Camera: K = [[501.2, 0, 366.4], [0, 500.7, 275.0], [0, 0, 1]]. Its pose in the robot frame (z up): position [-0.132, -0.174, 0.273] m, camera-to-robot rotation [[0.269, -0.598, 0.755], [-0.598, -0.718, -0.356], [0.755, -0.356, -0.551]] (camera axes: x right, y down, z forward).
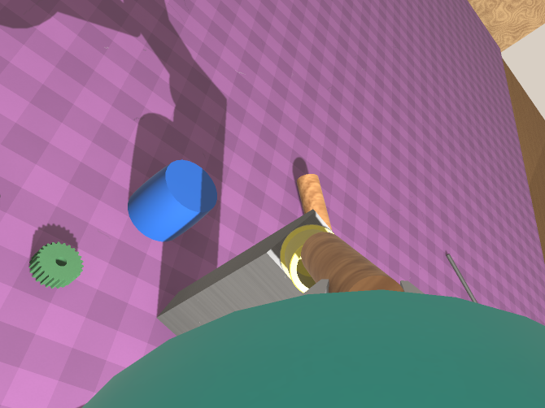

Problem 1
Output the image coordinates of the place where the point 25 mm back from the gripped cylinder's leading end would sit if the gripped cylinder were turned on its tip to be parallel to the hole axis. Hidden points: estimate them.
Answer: (334, 269)
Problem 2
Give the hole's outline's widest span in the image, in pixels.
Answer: 46 px
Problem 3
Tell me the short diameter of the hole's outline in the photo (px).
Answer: 43 px
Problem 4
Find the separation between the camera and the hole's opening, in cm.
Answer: 22.2 cm
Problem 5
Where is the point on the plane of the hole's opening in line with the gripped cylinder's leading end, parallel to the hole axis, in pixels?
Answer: (322, 252)
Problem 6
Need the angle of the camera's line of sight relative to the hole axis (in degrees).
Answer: 18°
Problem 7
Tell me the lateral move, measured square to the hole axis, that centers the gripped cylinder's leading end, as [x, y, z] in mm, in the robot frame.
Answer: [-3.3, -4.9, -4.5]
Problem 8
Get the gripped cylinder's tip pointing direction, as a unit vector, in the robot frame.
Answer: [0.77, 0.01, -0.63]
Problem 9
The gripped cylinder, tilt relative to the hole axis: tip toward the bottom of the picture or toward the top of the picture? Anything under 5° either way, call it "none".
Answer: none
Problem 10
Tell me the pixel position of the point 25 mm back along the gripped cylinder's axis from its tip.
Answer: (336, 267)
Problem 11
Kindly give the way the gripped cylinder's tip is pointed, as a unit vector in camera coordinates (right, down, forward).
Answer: [-0.28, -0.25, 0.93]
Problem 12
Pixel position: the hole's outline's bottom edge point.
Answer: (320, 290)
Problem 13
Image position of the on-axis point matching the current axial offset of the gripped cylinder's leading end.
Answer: (320, 270)
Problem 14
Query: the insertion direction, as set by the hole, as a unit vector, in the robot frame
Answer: [0.80, 0.01, -0.60]
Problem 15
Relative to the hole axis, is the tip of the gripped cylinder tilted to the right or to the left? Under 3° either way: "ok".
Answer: ok
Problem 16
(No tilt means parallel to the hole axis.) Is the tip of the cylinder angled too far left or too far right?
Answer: Too far left
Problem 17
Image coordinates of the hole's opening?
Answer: (319, 268)
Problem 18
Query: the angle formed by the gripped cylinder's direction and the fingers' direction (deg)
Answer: 16°
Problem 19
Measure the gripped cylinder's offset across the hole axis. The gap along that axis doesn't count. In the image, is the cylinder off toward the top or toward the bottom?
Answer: Top
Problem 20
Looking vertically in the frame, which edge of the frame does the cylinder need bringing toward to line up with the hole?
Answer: The bottom edge
